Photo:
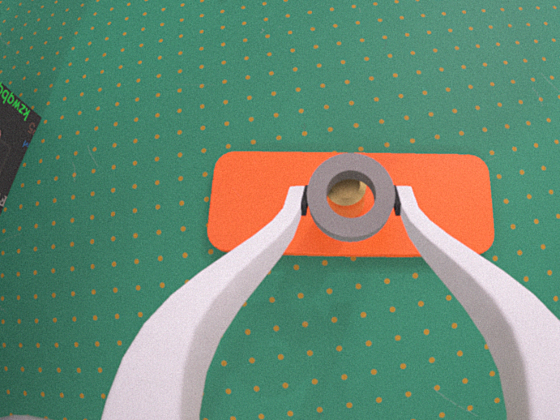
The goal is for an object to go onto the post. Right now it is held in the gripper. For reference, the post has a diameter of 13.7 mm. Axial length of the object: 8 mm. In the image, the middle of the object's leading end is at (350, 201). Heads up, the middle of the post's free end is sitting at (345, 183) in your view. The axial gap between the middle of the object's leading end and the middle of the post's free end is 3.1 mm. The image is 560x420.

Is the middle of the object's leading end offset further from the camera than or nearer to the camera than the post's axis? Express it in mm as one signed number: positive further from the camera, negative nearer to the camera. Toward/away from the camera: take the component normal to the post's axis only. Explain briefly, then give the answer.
Bottom at (350, 201), post at (345, 183)
Gap along the axis ≈ 3.1 mm
Pushed straight on, it lands at (350, 204)
Its miss has a component of 20.3 px nearer to the camera
Scale that way ≈ 2.95 px/mm
Offset = 20.3 / 2.95 = 6.9 mm
Final answer: -6.9
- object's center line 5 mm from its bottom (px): (350, 196)
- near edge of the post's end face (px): (345, 197)
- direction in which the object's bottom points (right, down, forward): [-0.01, 0.35, 0.94]
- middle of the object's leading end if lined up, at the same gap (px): (345, 180)
